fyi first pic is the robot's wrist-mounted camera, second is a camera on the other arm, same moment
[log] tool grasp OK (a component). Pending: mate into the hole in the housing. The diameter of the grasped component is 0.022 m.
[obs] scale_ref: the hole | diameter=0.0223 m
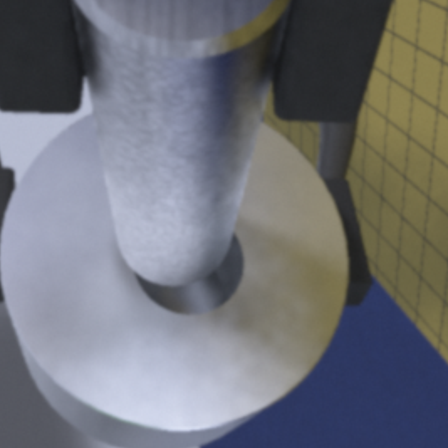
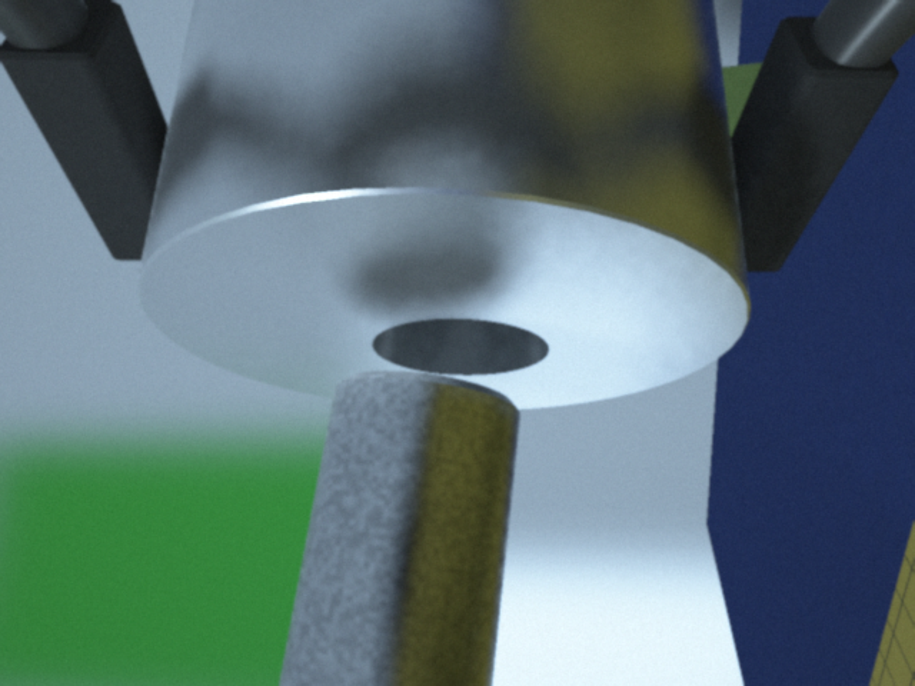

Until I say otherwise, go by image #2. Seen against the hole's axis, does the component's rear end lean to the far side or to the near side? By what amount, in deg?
far side, 2°
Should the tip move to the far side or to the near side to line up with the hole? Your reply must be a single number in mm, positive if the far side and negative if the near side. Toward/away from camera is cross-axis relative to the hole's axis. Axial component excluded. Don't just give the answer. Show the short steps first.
Image #2: tip at (429, 394), hole at (460, 350)
Image #1: tip at (174, 231), hole at (188, 260)
Let g be the gap along the axis, d the offset away from image #2's camera, and s the offset to the right in image #2
s ≈ -3.6 mm
In image #2 it looks 5.4 mm out along the axis: 0.95 g + 0.32 d + 0.01 s = 5.4
In image #1 it looks 4.0 mm out along the axis: 0.33 g - 0.88 d + 0.35 s = 4.0
Solving: g = 6.9 mm, d = -3.4 mm
So: 3.4
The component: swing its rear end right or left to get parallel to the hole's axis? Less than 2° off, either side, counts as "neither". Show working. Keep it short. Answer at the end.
Tip at (429, 394)
20 mm back along its center line: (403, 571)
If it were straight, that would be at (421, 572)
The difference has a component of 17.9 px left
At about 9.16 px/mm, that's 17.9 / 9.16 = 2.0 mm
Its rear end leans asin(2.0 / 20) = 6° that way, so its tip points right
So: right
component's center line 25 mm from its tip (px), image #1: (175, 184)
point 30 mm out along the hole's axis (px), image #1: (211, 204)
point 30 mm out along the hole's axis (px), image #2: (453, 603)
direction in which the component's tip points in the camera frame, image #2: [0.13, -0.95, 0.30]
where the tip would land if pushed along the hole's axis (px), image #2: (431, 340)
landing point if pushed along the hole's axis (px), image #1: (170, 243)
